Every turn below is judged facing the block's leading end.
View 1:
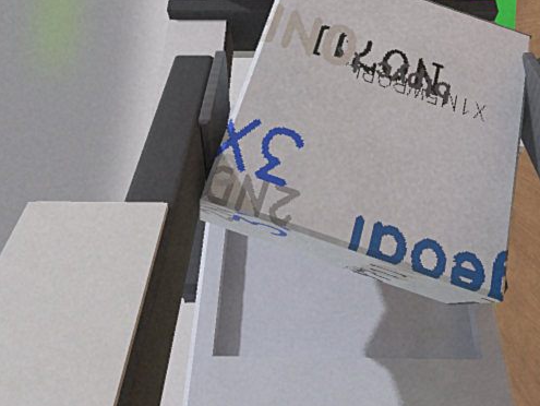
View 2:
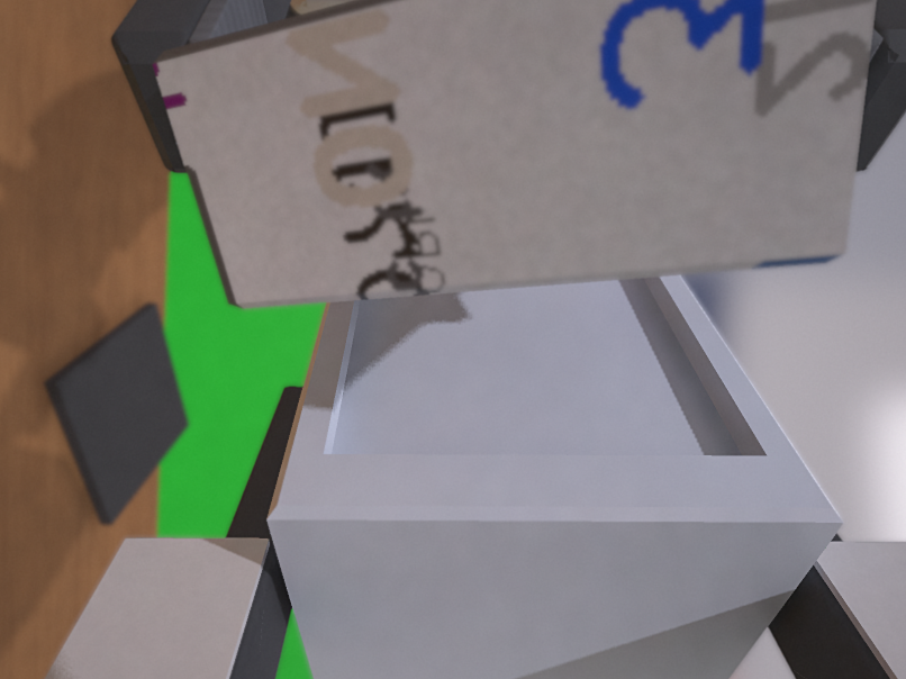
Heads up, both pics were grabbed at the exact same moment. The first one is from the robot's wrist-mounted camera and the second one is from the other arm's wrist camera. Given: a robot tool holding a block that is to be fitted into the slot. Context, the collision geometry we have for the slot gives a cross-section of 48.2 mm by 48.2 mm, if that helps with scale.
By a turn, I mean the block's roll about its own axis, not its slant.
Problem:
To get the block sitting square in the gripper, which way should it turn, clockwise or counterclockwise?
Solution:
clockwise
